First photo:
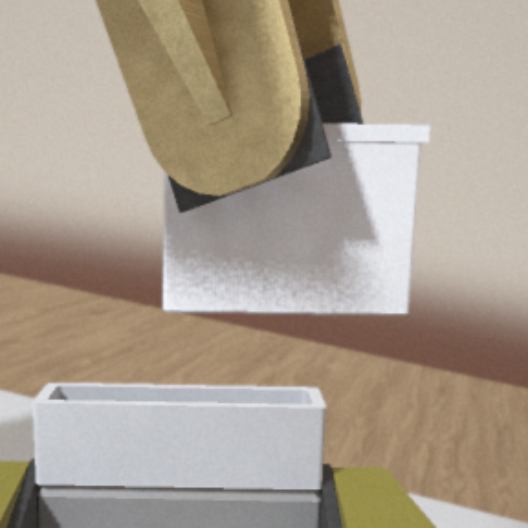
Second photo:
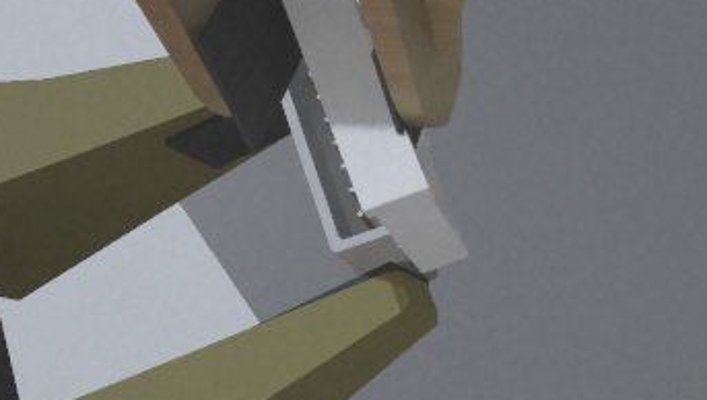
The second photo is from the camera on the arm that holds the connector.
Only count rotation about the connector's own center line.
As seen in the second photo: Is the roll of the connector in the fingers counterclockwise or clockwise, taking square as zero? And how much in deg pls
Counterclockwise, 26.4°
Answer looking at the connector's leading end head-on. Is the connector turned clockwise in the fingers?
Yes
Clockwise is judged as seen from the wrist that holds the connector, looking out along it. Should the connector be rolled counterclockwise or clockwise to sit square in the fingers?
Clockwise
